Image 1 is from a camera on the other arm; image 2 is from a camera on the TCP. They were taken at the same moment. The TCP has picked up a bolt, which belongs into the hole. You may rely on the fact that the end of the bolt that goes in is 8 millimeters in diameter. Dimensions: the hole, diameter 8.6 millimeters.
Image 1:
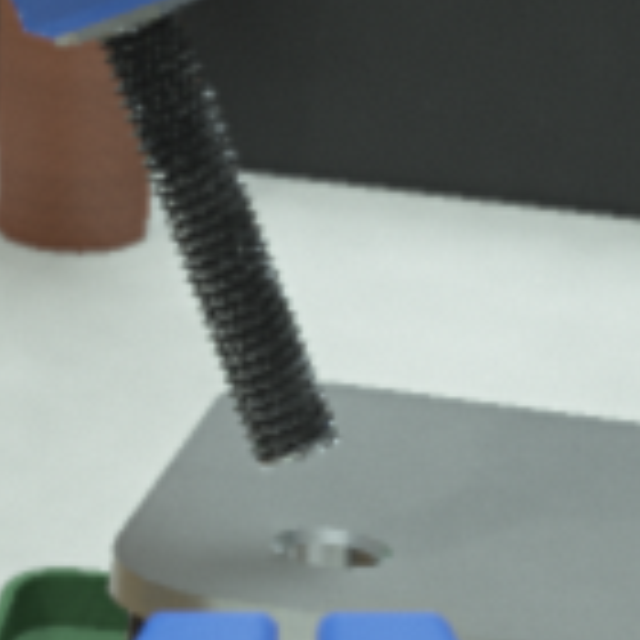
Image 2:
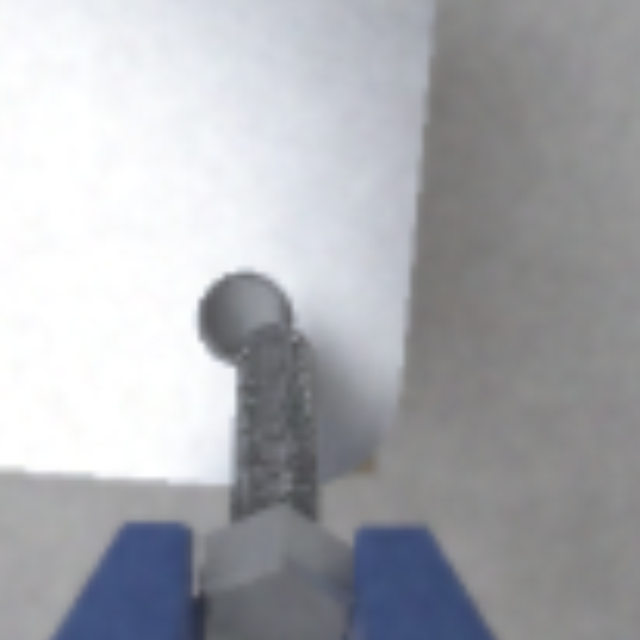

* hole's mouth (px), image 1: (331, 547)
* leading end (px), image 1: (299, 450)
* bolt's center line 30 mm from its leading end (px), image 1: (174, 122)
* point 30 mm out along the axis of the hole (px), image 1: (366, 210)
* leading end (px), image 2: (275, 355)
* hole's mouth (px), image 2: (244, 319)
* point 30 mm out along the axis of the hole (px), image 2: (245, 324)
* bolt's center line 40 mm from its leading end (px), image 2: (274, 581)
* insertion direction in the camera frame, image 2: [-0.01, -0.01, 1.00]
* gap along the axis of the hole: 9 mm
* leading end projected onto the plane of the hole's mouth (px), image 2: (273, 352)
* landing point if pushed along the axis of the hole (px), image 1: (288, 554)

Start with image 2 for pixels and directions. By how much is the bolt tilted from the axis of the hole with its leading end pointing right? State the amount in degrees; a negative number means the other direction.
1.1

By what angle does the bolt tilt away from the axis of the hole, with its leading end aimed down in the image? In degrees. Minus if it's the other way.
-25.8

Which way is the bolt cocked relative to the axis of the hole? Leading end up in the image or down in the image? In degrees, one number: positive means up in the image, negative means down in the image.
25.8

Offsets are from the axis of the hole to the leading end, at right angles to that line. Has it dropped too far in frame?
Yes

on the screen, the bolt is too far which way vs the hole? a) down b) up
a

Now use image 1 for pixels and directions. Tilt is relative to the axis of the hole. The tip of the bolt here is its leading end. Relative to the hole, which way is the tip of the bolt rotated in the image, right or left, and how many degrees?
Right, 25.8 degrees

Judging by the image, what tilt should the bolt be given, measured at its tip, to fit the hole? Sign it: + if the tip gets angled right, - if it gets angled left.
-25.8°

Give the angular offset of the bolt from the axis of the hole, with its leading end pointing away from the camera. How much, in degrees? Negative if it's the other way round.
-1.9

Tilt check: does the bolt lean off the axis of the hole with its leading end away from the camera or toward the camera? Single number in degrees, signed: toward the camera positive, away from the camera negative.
1.9
